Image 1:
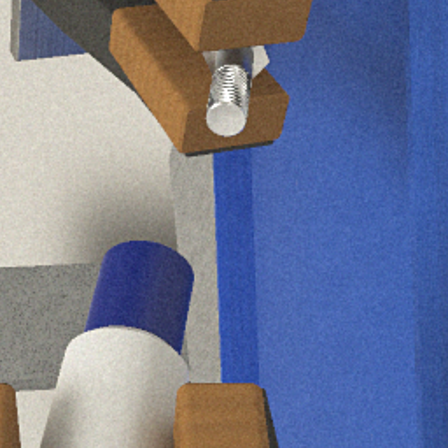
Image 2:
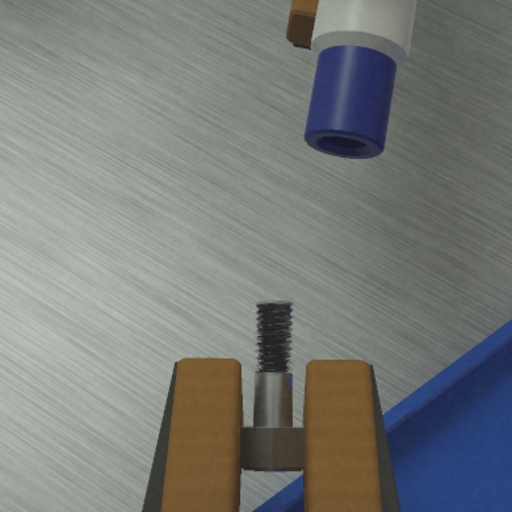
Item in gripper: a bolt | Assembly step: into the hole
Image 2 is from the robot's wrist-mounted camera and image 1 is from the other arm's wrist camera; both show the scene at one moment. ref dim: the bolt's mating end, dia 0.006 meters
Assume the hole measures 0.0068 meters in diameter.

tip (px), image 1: (226, 120)
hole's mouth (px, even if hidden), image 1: (148, 269)
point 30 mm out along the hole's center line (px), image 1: (181, 117)
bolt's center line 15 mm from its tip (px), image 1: (233, 67)
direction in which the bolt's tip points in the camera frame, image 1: [-0.18, 0.58, -0.79]
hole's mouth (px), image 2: (343, 146)
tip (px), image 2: (274, 302)
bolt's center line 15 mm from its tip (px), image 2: (273, 403)
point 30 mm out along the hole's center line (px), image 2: (310, 343)
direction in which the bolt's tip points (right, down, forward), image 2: [0.01, -0.97, 0.25]
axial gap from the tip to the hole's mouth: 24.5 mm
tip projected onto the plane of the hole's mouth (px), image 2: (301, 152)
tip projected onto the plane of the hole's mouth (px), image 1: (203, 249)
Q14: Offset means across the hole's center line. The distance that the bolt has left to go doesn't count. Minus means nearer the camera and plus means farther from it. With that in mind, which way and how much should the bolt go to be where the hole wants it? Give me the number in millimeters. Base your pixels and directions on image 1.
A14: +6.3 mm
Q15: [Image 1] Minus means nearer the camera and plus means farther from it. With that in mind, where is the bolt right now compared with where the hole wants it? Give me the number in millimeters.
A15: -6.3 mm
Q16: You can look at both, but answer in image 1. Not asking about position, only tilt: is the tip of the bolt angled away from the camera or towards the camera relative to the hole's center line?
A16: towards
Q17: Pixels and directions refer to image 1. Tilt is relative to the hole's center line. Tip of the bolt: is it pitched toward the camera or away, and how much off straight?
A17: Toward, 9.6°
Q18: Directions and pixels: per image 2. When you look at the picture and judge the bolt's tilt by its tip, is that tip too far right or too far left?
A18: The tip is too far left.
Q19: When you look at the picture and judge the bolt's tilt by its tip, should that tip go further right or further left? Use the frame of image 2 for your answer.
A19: The tip should go further right.
